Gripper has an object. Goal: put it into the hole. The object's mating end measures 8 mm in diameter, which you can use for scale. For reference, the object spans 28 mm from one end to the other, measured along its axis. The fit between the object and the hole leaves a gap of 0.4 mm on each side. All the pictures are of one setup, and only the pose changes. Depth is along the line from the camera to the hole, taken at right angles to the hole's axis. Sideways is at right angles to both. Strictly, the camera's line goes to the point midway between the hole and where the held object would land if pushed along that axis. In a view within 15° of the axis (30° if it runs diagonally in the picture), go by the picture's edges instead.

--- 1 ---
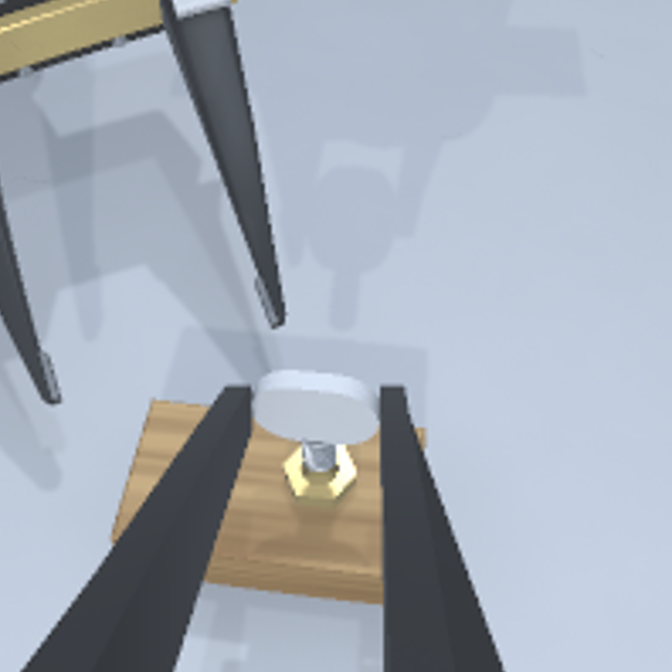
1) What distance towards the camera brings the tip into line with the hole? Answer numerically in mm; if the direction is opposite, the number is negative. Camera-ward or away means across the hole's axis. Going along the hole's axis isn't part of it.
-1
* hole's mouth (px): (319, 468)
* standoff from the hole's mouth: 7 mm

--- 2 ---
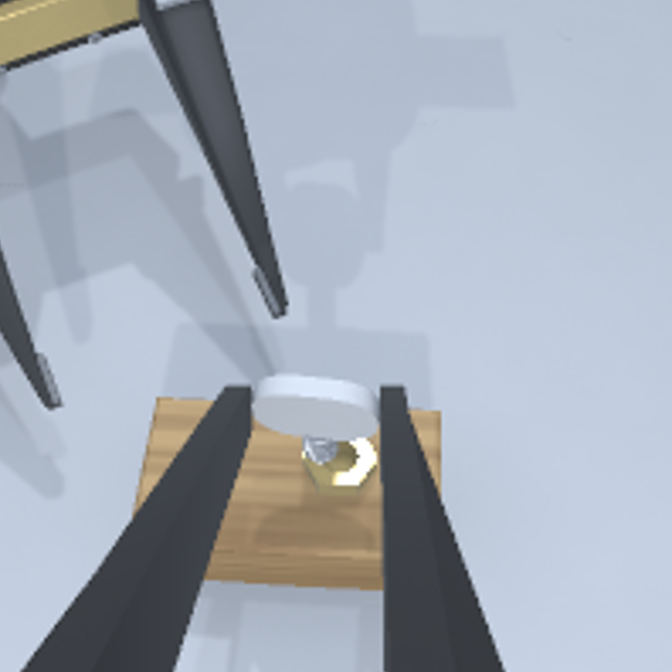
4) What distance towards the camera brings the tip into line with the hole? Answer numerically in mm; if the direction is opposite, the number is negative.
1
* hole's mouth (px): (339, 456)
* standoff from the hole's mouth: 2 mm

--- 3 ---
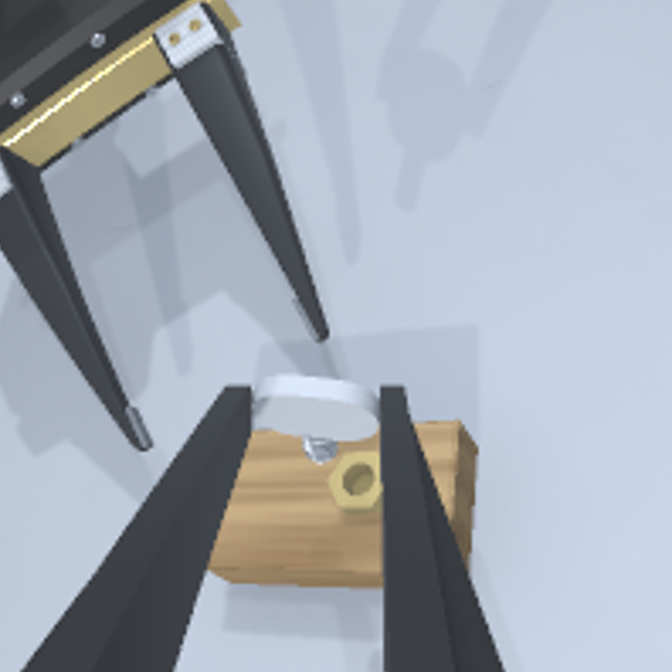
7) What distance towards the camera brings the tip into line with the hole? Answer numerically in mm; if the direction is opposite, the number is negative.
-3
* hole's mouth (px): (358, 479)
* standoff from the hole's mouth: 26 mm

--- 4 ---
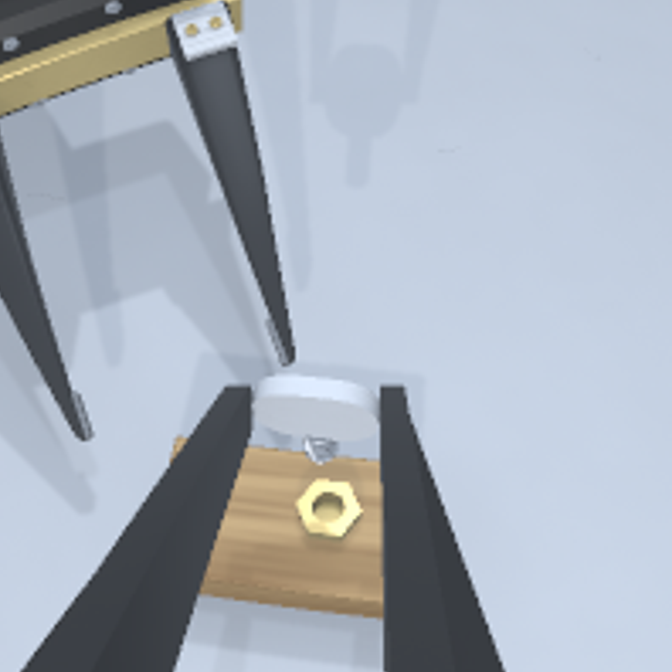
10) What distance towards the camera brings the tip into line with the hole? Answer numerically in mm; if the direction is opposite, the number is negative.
0
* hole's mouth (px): (328, 507)
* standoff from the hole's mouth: 37 mm

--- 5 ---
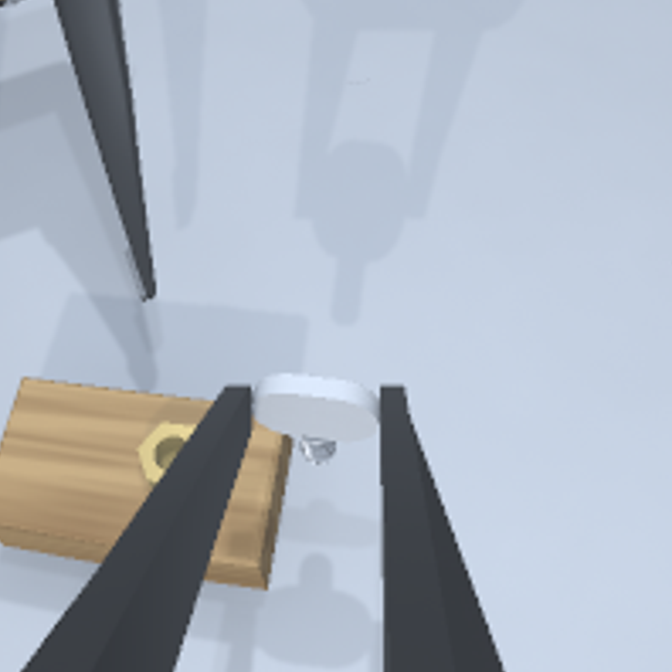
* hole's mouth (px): (172, 453)
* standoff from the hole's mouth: 2 mm

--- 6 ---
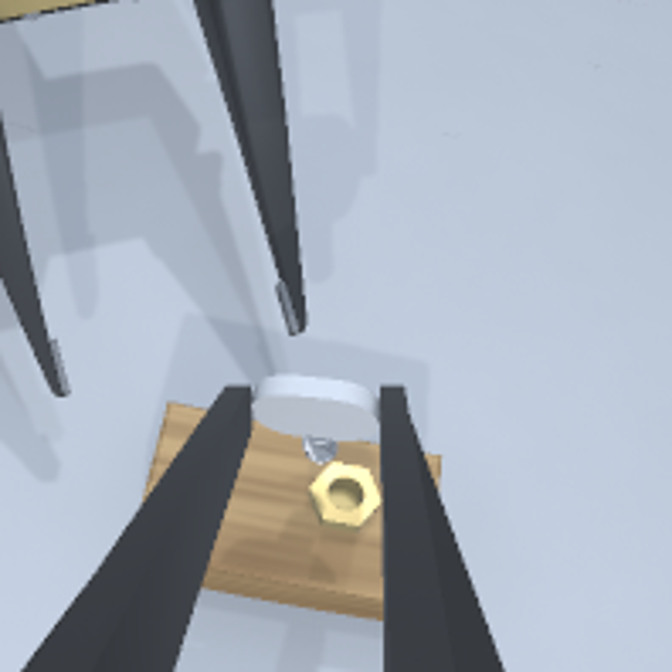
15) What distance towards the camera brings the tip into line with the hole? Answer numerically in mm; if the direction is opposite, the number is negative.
3
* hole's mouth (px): (345, 493)
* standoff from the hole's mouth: 12 mm

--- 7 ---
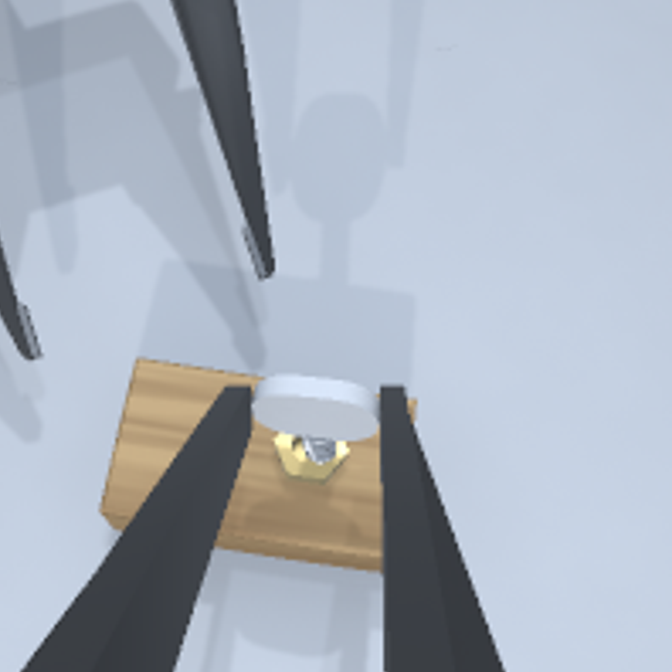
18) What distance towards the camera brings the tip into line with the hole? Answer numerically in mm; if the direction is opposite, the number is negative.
-2
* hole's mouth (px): (311, 445)
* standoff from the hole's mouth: 4 mm

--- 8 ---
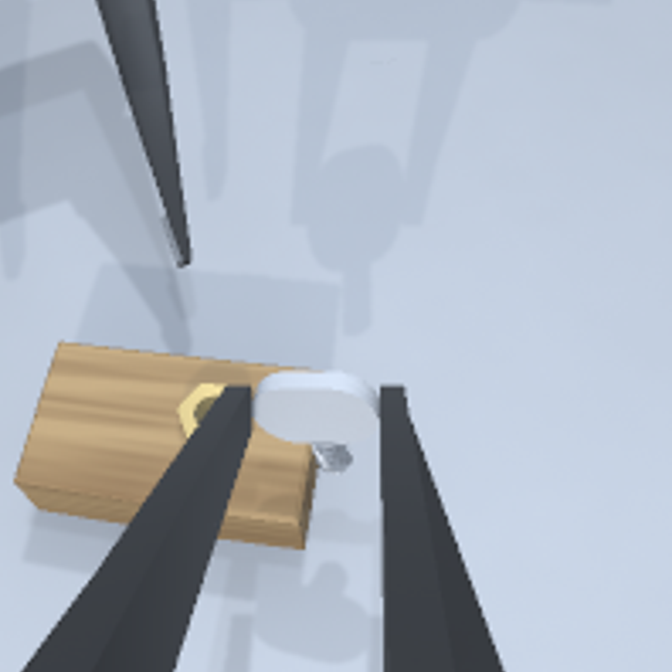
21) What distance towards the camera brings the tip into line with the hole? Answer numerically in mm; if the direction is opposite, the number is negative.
-19
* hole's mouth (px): (212, 412)
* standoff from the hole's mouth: 1 mm
